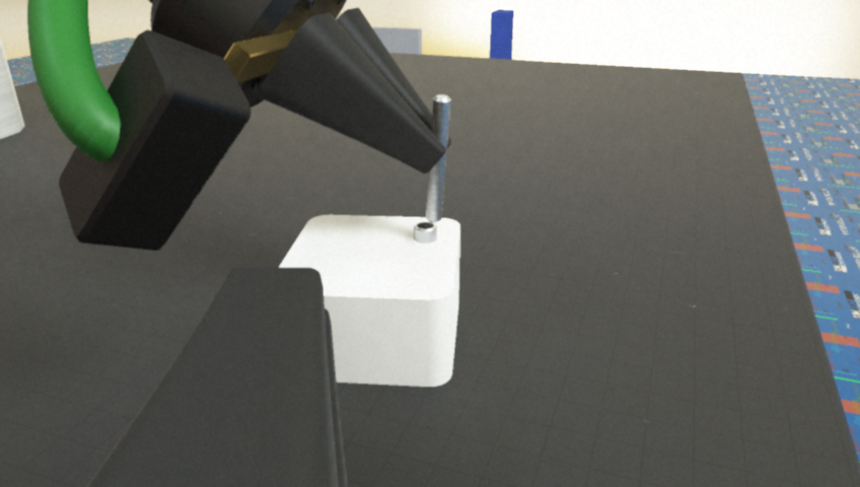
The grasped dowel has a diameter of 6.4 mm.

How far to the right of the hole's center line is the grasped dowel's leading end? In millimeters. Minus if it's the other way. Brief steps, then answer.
Lower end at (433, 220), hole at (425, 225)
Gap along the axis ≈ 3.2 mm
Pushed straight in, it lands at (433, 227)
Its miss has a component of 8.2 px right
Scale that way ≈ 2.51 px/mm
Offset = 8.2 / 2.51 = 3.3 mm
=> 3.3

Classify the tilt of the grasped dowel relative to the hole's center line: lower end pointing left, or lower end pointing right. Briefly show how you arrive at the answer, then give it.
Lower end at (433, 220)
30 mm back along its center line: (438, 148)
If it were straight, that would be at (433, 146)
The difference has a component of 5.3 px right
At about 2.67 px/mm, that's 5.3 / 2.67 = 2.0 mm
Its rear end leans asin(2.0 / 30) = 4° that way, so its lower end points left
=> left

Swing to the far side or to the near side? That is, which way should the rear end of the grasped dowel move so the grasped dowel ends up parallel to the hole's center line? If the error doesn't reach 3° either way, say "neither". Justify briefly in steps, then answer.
Lower end at (433, 220)
30 mm back along its center line: (438, 148)
If it were straight, that would be at (433, 146)
The difference has a component of 1.9 px to the near side
At about 0.79 px/mm, that's 1.9 / 0.79 = 2.4 mm
Its rear end leans asin(2.4 / 30) = 5° that way, so its lower end points to the far side
=> far side

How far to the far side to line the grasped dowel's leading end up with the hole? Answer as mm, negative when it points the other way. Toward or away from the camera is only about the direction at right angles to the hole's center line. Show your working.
Lower end at (433, 220), hole at (425, 225)
Gap along the axis ≈ 3.2 mm
Pushed straight in, it lands at (433, 227)
Its miss has a component of 2.0 px to the near side
Scale that way ≈ 1.01 px/mm
Offset = 2.0 / 1.01 = 2.0 mm
=> 2.0
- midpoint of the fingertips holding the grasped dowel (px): (440, 158)
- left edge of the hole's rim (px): (416, 225)
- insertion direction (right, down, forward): [0.01, 0.91, 0.43]
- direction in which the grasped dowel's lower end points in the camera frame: [-0.06, 0.87, 0.49]
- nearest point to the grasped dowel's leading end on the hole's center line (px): (425, 218)
